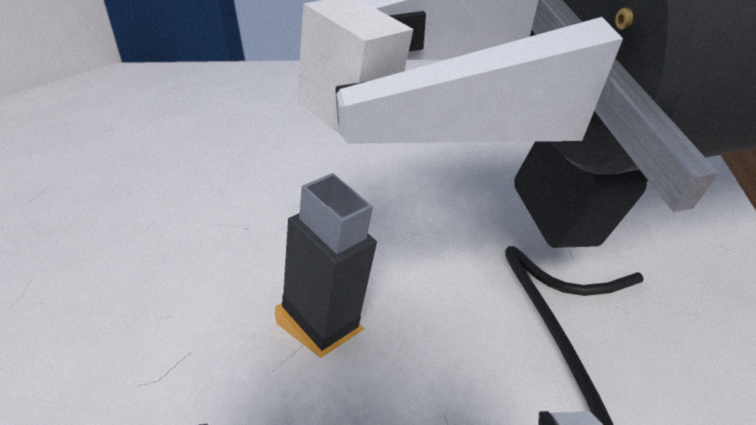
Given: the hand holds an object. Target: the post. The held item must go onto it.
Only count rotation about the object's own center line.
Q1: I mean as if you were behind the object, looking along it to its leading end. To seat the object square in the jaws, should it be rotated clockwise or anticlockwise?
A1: clockwise

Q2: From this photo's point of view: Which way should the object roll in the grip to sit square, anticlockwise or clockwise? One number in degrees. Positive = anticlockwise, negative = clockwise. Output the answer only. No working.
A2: -29.2

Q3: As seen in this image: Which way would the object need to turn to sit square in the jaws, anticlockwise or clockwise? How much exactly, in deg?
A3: clockwise, 29.2°
